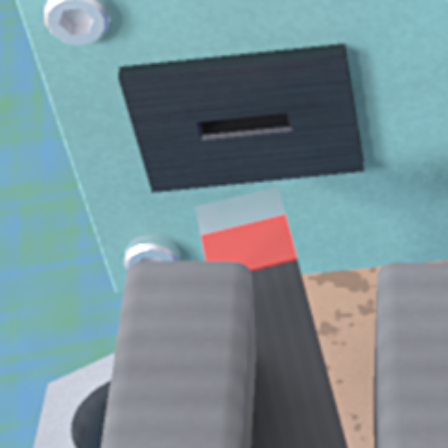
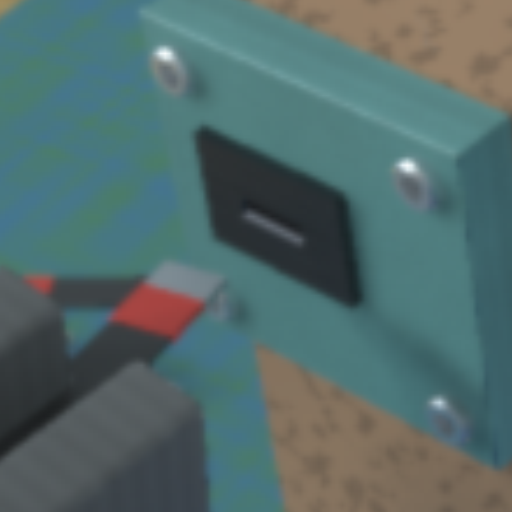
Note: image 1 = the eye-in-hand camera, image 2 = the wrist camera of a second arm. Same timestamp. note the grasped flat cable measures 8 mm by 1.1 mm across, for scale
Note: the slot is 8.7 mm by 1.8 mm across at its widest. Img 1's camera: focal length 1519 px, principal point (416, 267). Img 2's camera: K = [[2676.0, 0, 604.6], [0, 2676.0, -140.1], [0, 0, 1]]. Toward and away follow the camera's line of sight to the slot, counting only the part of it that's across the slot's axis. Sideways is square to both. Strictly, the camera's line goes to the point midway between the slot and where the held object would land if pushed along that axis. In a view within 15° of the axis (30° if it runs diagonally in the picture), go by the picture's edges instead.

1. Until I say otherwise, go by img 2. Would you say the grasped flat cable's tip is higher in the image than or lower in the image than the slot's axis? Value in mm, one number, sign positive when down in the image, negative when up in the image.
0
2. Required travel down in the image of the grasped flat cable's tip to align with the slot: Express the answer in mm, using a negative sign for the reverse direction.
0
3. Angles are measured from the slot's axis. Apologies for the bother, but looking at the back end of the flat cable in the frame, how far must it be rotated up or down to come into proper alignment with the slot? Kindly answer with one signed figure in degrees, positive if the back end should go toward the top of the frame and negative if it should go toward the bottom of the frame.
+8.0°
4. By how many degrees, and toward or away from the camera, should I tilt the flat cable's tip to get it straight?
7.9 degrees, toward the camera.
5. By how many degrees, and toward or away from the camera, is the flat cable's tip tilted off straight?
7.9 degrees, away from the camera.
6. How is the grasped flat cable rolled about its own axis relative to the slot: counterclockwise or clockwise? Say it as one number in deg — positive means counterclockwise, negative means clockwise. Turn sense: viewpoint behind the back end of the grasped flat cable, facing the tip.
+1.1
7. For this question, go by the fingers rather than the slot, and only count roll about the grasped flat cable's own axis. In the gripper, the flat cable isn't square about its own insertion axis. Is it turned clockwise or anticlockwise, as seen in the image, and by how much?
anticlockwise, 9.1°
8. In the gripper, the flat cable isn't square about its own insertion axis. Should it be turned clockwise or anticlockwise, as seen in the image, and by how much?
clockwise, 9.1°
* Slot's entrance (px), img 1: (244, 126)
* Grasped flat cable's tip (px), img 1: (237, 200)
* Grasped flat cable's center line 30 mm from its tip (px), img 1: (294, 442)
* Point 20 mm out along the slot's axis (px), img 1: (236, 268)
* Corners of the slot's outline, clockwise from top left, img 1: (199, 123), (286, 114), (289, 128), (203, 137)
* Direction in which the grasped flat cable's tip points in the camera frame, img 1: [-0.24, -0.68, 0.70]
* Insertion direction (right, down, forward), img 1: [-0.04, -0.71, 0.71]
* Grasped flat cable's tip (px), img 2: (196, 273)
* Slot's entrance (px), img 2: (271, 220)
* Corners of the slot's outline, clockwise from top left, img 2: (243, 200), (299, 228), (301, 241), (245, 213)
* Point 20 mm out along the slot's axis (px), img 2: (137, 320)
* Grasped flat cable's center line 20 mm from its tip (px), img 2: (83, 391)
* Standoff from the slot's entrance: 11 mm
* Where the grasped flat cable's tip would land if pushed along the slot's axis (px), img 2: (270, 218)
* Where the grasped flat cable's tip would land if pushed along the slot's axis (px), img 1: (242, 124)
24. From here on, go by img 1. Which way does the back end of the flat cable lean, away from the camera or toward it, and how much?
Toward the camera, 2.3 degrees.
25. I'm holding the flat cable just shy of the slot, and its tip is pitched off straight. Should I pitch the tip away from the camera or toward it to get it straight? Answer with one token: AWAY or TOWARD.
TOWARD
